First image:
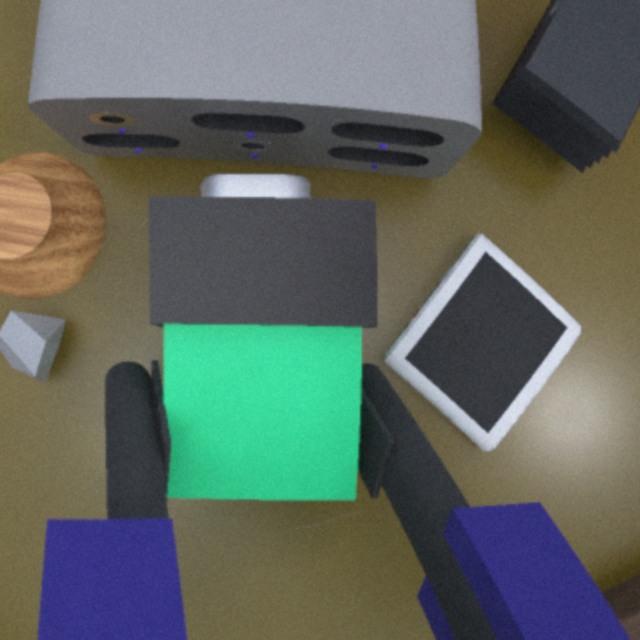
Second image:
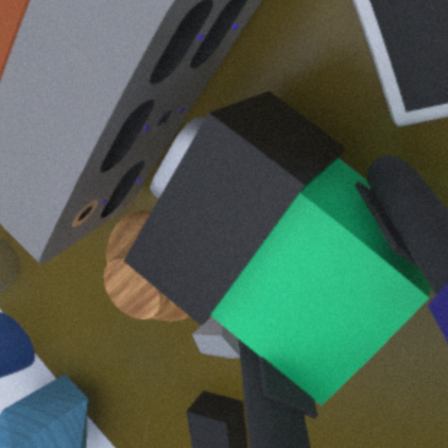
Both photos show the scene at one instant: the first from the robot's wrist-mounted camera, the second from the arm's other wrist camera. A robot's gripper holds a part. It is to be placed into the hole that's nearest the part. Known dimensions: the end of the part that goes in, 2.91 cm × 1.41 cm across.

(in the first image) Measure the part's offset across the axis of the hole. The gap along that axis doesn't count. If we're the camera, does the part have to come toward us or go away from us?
toward us
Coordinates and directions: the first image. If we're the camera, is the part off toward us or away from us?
away from us
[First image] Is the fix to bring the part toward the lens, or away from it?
Toward the lens, 5.9 mm.
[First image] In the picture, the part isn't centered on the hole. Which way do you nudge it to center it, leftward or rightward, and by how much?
Leftward, 2.9 mm
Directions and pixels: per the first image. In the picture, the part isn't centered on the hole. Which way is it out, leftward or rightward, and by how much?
Rightward, 2.9 mm
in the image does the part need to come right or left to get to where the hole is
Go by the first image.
left
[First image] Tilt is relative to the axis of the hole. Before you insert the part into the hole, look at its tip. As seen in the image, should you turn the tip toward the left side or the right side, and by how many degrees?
The right side, 5.1 degrees
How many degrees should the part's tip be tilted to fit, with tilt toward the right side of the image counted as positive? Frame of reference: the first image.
5.1°
